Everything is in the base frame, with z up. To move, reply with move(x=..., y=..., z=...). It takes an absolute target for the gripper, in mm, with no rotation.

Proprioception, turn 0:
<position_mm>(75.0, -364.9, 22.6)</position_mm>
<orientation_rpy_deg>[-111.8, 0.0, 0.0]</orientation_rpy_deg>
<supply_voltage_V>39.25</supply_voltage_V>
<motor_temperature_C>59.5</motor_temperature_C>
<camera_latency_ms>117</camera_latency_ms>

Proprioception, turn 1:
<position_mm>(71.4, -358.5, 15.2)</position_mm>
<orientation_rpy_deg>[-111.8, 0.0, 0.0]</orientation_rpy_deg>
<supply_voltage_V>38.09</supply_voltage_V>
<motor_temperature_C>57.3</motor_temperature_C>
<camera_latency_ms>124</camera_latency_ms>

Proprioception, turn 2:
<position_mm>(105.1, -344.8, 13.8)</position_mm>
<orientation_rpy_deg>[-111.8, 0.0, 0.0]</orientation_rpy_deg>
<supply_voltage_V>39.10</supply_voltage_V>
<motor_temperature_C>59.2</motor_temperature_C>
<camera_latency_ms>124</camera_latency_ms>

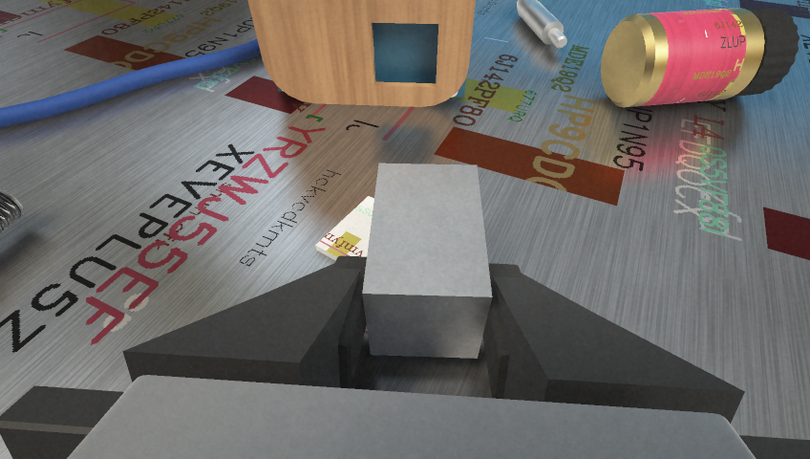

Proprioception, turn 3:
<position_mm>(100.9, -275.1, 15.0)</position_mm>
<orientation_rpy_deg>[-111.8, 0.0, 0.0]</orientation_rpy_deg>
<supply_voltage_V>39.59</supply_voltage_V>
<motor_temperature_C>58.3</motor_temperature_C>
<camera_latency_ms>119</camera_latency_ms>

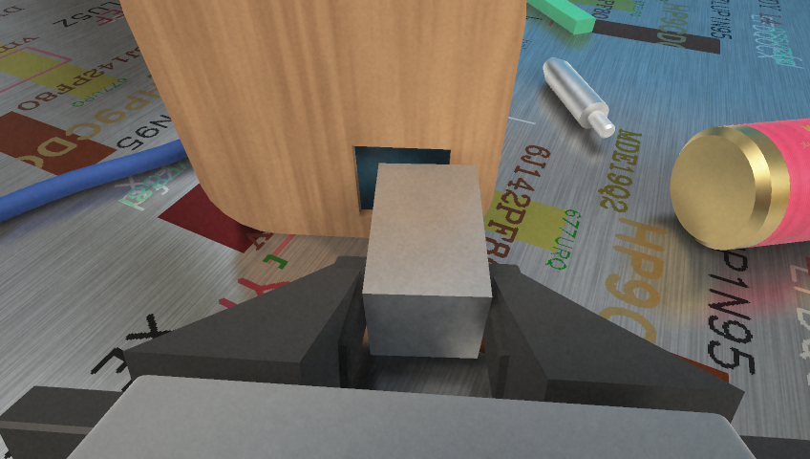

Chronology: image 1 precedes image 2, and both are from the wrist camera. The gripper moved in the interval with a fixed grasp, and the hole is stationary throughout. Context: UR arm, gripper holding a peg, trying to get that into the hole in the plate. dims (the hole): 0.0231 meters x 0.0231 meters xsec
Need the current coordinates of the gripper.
(100.9, -275.1, 15.0)

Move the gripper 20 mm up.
move(x=100.9, y=-275.1, z=35.0)
